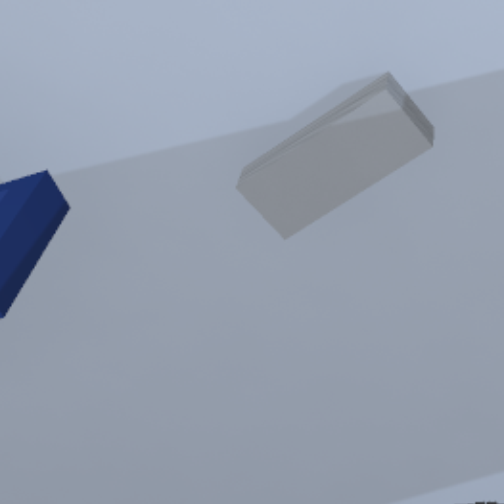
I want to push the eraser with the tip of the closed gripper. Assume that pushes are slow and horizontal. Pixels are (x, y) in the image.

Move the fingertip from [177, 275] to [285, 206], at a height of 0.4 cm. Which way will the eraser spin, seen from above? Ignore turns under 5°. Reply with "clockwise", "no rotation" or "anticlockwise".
no rotation
